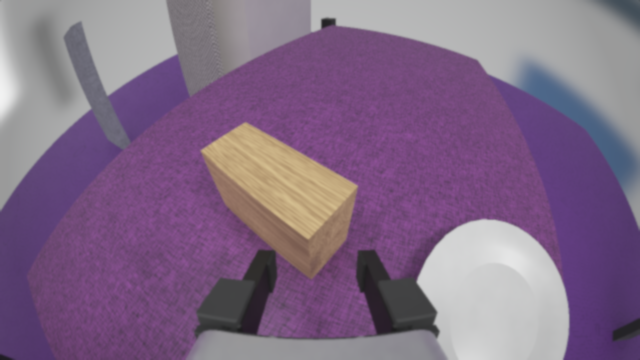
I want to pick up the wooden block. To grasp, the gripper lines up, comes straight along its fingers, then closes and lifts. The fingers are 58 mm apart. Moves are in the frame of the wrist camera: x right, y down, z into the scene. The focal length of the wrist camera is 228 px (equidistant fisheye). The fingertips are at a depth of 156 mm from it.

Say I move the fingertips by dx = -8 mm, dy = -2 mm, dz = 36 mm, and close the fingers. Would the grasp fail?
Yes

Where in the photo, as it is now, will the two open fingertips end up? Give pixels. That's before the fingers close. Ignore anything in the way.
(274, 247) and (340, 248)

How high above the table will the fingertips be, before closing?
55 mm
